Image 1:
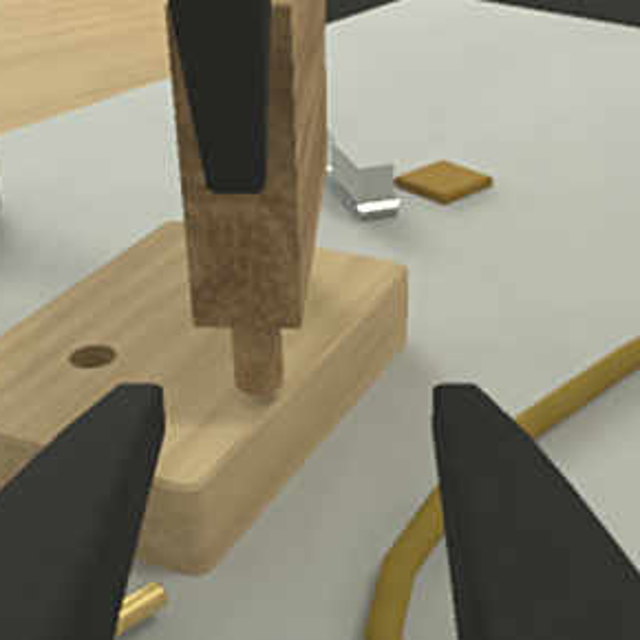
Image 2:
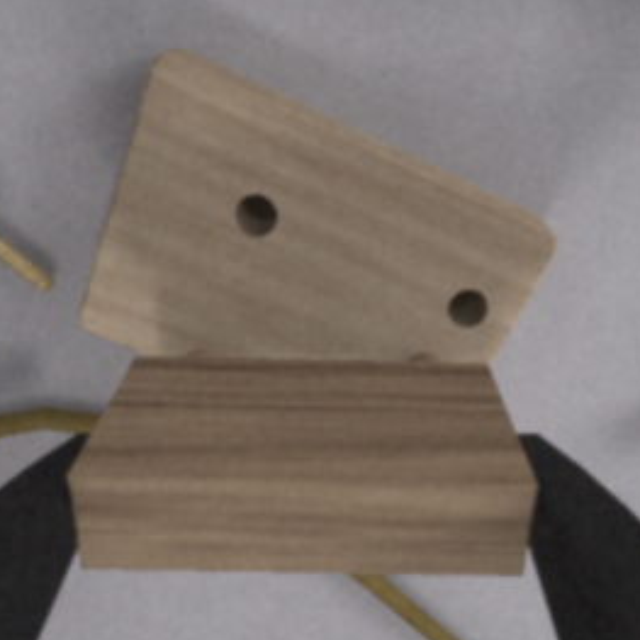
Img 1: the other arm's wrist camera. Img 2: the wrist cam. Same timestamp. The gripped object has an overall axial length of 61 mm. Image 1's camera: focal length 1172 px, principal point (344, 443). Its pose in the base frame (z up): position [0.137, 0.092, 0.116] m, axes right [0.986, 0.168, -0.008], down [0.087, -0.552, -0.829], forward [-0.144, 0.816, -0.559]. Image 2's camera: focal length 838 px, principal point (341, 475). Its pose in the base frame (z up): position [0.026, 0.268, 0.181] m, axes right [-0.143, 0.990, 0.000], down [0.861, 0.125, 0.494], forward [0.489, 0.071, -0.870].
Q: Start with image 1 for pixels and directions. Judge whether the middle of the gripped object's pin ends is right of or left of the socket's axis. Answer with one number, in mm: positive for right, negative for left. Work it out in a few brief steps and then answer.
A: Leading end at (273, 317), socket at (164, 300)
Gap along the axis ≈ 1.9 mm
Pushed straight in, it lands at (273, 327)
Its miss has a component of 106.3 px right
Scale that way ≈ 5.52 px/mm
Offset = 106.3 / 5.52 = 19.3 mm
Answer: 19.3
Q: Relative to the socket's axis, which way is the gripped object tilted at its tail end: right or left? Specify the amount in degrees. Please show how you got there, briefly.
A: Leading end at (273, 317)
20 mm back along its center line: (268, 211)
If it were straight, that would be at (268, 212)
The difference has a component of 0.2 px right
At about 5.96 px/mm, that's 0.2 / 5.96 = 0.0 mm
Its tail end leans asin(0.0 / 20) = 0° that way
Answer: 0 deg
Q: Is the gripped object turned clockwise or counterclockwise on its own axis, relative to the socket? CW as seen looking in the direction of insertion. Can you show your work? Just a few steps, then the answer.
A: Across its leading end, its midline runs from (251, 317) to (294, 318)
Matched to the socket, that would run from (254, 313) to (292, 322)
So it's rolled about 22° counterclockwise
Answer: counterclockwise
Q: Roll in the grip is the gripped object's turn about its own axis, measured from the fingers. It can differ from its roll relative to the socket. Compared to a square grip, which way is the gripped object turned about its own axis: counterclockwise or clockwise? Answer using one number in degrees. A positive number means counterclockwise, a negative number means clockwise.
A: -1
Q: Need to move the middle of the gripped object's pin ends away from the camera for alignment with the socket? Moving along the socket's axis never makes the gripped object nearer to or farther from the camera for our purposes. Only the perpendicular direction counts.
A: yes
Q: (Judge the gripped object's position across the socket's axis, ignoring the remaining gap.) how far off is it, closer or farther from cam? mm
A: closer, 13.4 mm
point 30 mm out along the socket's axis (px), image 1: (148, 143)
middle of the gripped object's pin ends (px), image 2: (314, 366)
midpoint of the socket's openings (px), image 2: (365, 263)
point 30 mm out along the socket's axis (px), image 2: (369, 313)
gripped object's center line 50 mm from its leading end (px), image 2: (305, 489)
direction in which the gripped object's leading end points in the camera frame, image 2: [0.00, -0.49, 0.87]
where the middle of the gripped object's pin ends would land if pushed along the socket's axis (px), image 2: (314, 363)
